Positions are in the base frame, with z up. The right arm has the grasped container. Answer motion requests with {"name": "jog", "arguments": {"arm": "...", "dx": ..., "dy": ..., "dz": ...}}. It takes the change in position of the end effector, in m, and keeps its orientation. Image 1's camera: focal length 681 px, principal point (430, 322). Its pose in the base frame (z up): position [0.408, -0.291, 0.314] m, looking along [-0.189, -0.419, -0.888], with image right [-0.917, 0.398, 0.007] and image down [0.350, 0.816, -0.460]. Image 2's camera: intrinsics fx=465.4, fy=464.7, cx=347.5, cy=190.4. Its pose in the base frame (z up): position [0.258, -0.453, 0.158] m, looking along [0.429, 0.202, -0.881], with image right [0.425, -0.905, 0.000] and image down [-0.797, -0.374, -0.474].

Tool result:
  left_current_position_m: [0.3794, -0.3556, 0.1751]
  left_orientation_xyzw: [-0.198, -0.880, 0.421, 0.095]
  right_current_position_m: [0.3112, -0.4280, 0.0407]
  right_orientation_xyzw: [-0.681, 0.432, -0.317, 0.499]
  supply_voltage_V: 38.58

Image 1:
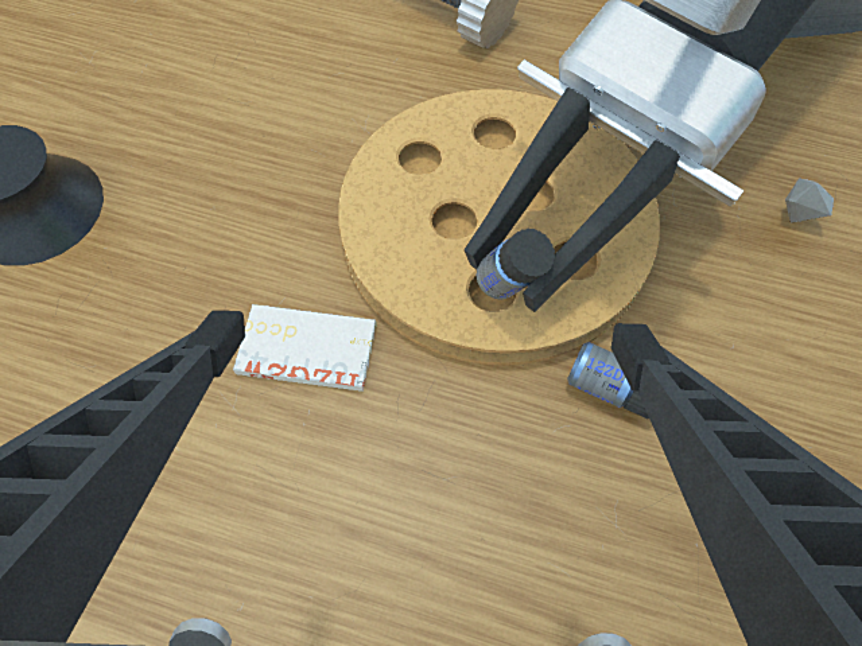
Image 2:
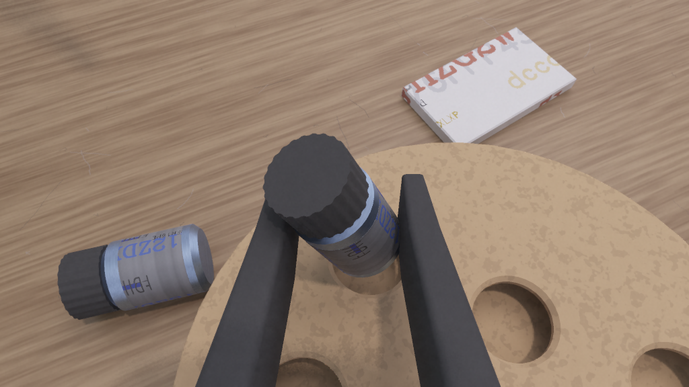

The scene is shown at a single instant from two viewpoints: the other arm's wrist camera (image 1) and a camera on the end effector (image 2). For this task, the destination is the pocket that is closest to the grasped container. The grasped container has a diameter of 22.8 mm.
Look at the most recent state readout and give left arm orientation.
[-0.198, -0.880, 0.421, 0.095]

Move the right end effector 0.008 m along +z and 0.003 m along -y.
{"name": "jog", "arguments": {"arm": "right", "dx": 0.0000, "dy": -0.0030, "dz": 0.0080}}
